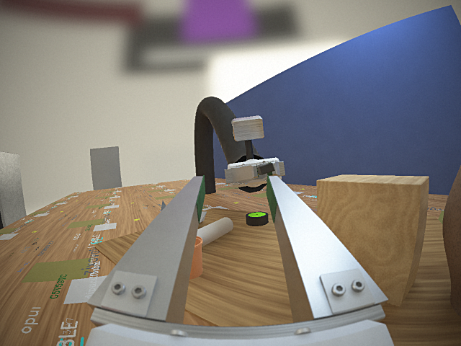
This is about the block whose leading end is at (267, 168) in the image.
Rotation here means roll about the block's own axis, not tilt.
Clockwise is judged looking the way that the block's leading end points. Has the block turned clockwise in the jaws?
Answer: yes
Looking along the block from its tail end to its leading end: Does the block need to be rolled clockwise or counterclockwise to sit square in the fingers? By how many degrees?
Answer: counterclockwise, 10°
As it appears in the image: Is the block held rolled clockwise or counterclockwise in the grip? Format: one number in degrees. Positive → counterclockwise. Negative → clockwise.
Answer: 10
